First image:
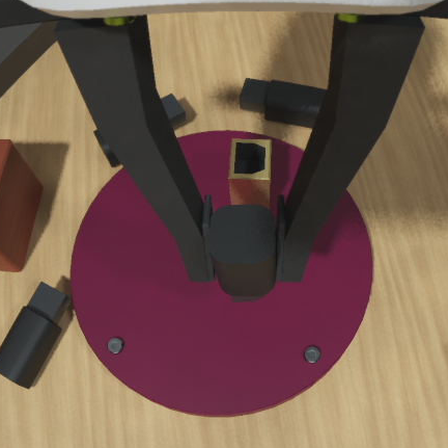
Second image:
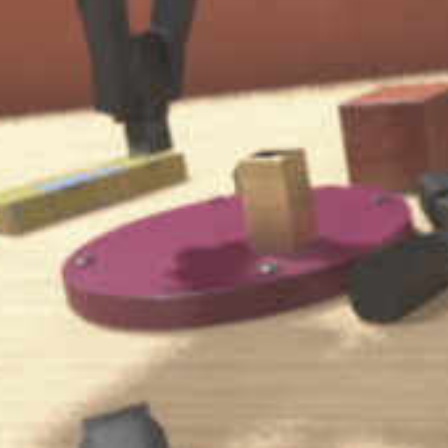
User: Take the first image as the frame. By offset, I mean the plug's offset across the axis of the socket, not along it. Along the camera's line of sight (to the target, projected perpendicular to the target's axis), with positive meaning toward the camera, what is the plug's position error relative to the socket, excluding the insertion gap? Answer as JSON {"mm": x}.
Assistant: {"mm": 44.6}

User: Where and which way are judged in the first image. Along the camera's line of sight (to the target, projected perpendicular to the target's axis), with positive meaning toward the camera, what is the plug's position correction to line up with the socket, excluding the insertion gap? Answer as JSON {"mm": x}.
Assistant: {"mm": -44.6}

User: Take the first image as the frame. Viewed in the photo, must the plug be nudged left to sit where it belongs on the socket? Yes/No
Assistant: No

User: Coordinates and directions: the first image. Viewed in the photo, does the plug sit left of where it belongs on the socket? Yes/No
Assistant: Yes
